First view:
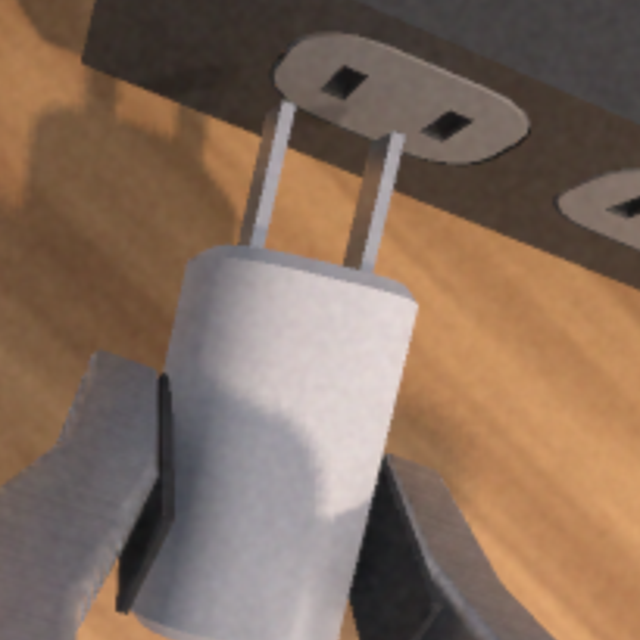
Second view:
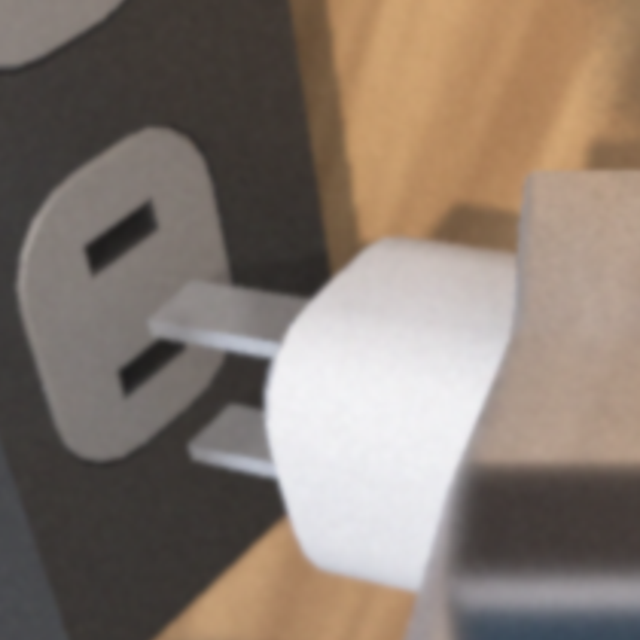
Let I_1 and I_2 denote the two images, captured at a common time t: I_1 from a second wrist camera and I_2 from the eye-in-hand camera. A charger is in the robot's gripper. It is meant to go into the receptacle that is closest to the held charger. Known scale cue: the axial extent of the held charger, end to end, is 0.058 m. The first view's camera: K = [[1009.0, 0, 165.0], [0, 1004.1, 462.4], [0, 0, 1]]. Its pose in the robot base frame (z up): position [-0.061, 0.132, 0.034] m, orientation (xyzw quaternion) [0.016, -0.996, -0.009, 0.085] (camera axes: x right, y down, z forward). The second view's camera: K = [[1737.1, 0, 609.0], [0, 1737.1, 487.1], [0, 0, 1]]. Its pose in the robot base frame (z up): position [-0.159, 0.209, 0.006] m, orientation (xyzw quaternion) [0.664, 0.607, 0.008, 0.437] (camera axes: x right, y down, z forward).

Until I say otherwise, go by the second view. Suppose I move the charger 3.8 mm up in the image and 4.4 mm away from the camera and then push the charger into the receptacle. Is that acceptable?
No. That move goes the wrong way. Swing the charger's back end 10° down in the image, pivoting on its tip. Shift the charger 3.8 mm up in the image and 4.4 mm toward the camera. Then slide it straight in.
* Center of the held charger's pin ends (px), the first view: (335, 120)
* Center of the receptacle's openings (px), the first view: (395, 105)
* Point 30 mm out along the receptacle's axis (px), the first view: (310, 358)
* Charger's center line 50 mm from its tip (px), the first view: (236, 555)
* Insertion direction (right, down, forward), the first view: [0.32, -0.95, 0.03]
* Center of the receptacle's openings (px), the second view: (137, 300)
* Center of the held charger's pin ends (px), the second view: (189, 370)
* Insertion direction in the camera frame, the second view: [-0.85, -0.34, 0.39]
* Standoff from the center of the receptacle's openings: 4.2 mm
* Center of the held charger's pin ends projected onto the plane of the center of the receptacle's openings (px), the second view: (152, 355)
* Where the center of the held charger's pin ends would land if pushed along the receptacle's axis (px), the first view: (347, 85)
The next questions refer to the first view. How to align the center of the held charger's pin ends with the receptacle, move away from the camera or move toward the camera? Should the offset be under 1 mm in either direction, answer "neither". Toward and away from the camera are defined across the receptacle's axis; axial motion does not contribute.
Away
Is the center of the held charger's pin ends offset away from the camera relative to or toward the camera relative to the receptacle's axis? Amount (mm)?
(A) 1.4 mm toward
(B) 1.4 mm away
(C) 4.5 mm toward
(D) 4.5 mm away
A
